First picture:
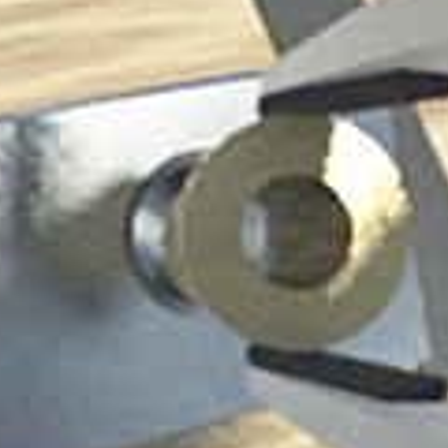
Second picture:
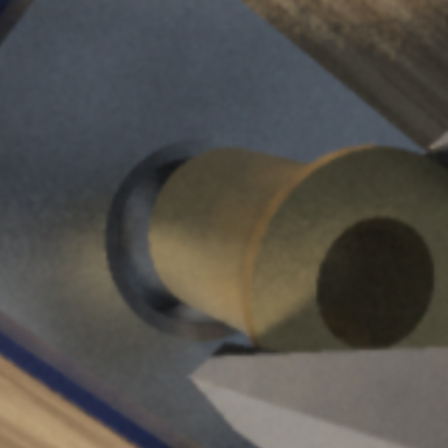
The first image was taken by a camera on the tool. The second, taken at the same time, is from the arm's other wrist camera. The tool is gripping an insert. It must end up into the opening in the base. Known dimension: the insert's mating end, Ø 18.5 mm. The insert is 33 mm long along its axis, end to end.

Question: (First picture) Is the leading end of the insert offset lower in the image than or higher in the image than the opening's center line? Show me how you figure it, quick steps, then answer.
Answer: Tip at (231, 241), opening at (206, 234)
Gap along the axis ≈ 7.7 mm
Pushed straight in, it lands at (210, 240)
Its miss has a component of 5.4 px down in the image
Scale that way ≈ 7.38 px/mm
Offset = 5.4 / 7.38 = 0.7 mm
Answer: Lower
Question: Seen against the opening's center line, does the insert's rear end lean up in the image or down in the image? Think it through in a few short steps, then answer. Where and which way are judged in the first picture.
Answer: Tip at (231, 241)
30 mm back along its center line: (291, 233)
If it were straight, that would be at (334, 247)
The difference has a component of 12.0 px up in the image
At about 9.28 px/mm, that's 12.0 / 9.28 = 1.3 mm
Its rear end leans asin(1.3 / 30) = 2° that way, so its tip points down in the image
Answer: Up
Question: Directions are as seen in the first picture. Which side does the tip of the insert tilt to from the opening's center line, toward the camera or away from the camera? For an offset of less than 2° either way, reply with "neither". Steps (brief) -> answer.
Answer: If it were straight, the insert would be seen about 22° from end-on
It's seen about 12° from end-on
Its rear end leans 22 - 12 = 10° toward the camera, so its tip points away from the camera
Answer: Away
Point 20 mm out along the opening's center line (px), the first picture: (264, 237)
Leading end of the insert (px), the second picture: (228, 230)
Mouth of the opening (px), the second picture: (204, 239)
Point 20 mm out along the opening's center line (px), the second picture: (267, 238)
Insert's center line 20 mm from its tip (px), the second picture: (310, 260)
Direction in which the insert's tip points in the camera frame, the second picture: [-0.48, -0.14, 0.86]
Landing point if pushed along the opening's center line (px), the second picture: (205, 231)
